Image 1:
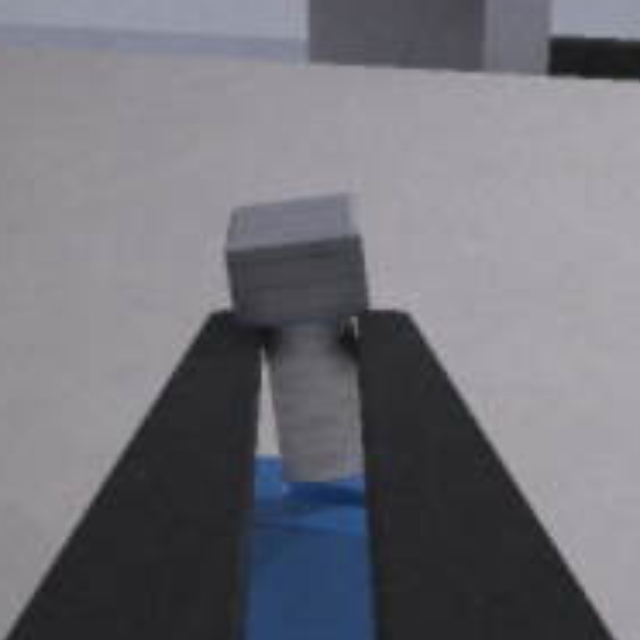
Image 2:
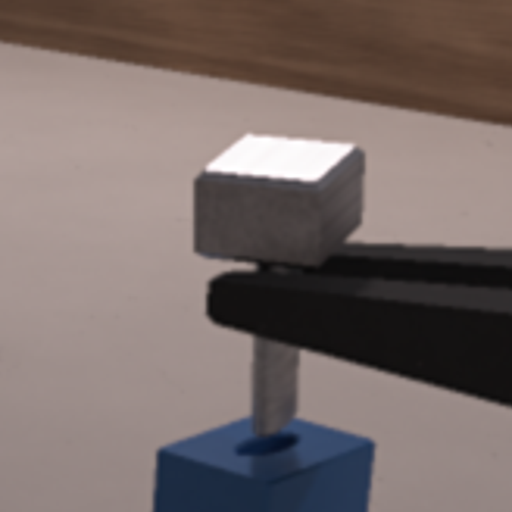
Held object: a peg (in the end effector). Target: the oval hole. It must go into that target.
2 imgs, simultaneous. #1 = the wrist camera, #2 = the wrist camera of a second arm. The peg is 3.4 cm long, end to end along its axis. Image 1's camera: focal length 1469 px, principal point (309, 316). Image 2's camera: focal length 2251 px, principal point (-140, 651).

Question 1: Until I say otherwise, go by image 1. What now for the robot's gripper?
Tilt the peg's top 7° right, pivoting on its tip. Turn it 15° clockwise, as seen from its top. Move the peg 0.7 mm away from the camera. Then guide it straight in.
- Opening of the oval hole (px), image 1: (328, 495)
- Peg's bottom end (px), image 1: (327, 476)
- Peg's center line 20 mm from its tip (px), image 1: (307, 326)
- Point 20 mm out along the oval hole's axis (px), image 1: (329, 348)
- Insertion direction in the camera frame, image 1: [0.00, 0.93, 0.37]
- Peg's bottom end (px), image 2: (274, 422)
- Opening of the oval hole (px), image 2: (267, 444)
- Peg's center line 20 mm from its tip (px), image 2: (277, 270)
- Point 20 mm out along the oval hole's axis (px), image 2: (282, 288)
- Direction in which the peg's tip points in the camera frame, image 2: [0.07, 0.87, 0.49]
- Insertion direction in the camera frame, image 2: [-0.02, 0.91, 0.41]
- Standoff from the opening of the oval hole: 3.1 mm
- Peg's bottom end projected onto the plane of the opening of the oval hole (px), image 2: (272, 445)
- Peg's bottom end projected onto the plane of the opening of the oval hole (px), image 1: (327, 498)
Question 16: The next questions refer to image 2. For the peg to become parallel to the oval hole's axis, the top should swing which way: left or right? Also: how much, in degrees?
4° right
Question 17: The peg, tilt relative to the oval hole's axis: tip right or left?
Right
